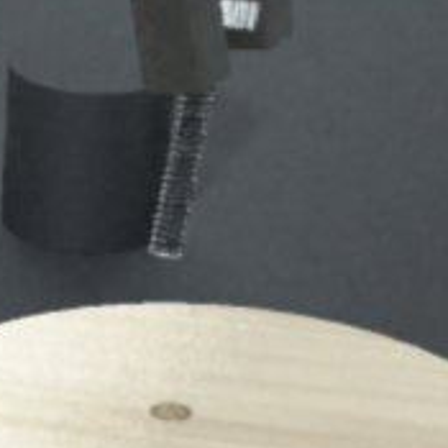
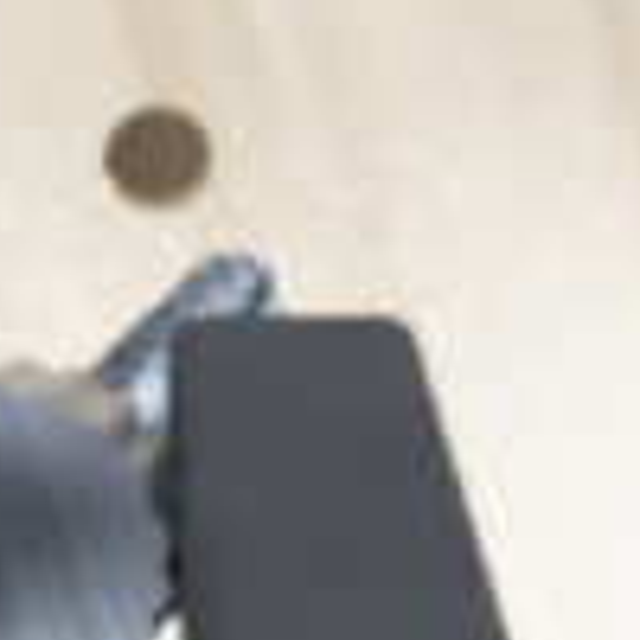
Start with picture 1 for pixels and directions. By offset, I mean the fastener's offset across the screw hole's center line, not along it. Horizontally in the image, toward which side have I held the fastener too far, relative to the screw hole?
The left.

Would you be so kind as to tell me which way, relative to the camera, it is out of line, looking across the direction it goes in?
Toward the camera

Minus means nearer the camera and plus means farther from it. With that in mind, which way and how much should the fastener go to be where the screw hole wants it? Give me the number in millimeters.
+1.2 mm

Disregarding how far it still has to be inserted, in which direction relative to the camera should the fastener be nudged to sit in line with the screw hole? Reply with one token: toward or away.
away

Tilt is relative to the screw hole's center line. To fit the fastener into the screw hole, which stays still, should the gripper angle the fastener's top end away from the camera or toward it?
Angle the top end 16 degrees toward the camera.

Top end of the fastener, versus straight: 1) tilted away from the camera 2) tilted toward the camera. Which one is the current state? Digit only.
1

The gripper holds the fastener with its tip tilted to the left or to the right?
The tip is tilted to the left.
